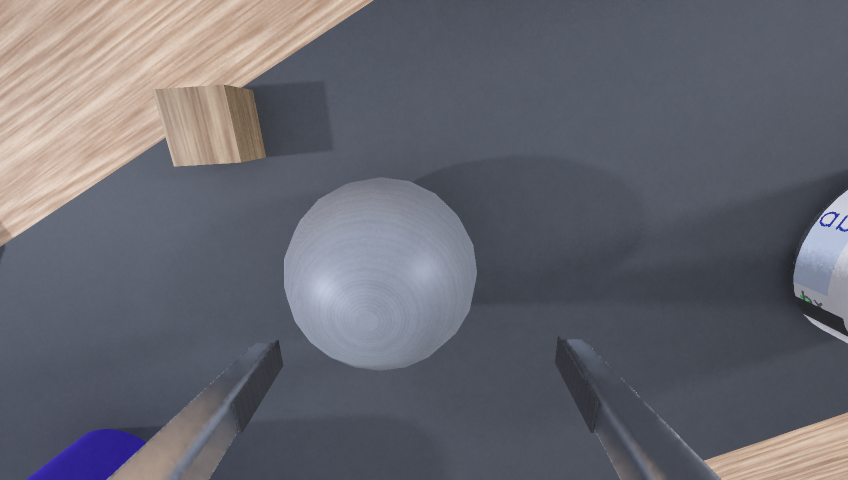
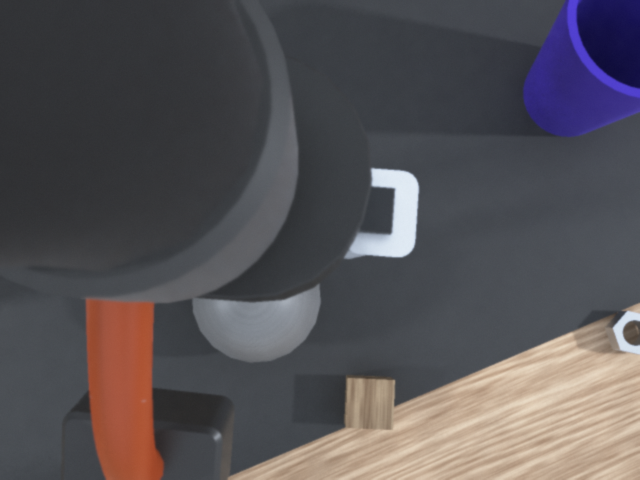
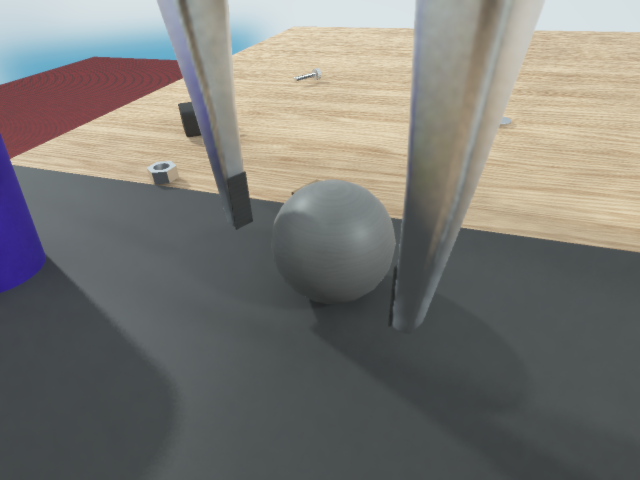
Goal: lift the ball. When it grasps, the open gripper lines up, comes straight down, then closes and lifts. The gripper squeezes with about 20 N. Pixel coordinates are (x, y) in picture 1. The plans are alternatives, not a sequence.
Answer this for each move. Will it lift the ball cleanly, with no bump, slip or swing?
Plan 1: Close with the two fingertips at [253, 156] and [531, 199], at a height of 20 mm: No
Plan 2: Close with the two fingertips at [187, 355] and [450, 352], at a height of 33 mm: No
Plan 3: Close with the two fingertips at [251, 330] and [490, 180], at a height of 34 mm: Yes
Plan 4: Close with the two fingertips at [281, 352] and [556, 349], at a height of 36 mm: No
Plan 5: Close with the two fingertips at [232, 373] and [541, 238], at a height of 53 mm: No
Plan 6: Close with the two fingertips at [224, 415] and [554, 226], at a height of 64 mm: No
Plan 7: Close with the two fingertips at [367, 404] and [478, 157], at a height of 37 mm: Yes
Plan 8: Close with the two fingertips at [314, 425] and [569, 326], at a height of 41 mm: No
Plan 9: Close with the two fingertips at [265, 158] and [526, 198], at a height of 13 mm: No
